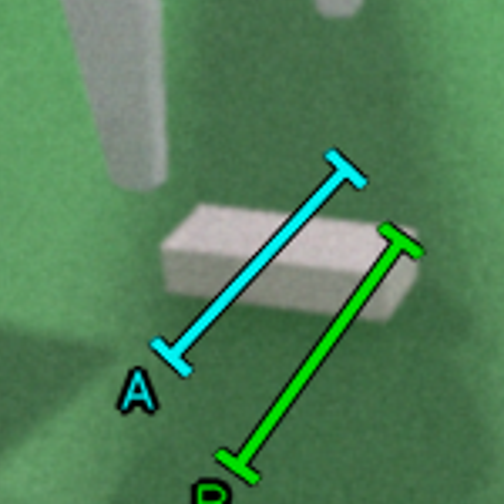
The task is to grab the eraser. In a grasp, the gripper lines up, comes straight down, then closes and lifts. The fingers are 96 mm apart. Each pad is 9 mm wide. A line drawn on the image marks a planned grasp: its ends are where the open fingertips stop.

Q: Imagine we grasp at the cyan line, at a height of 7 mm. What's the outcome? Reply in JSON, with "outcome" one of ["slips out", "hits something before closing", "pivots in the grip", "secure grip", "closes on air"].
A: {"outcome": "secure grip"}
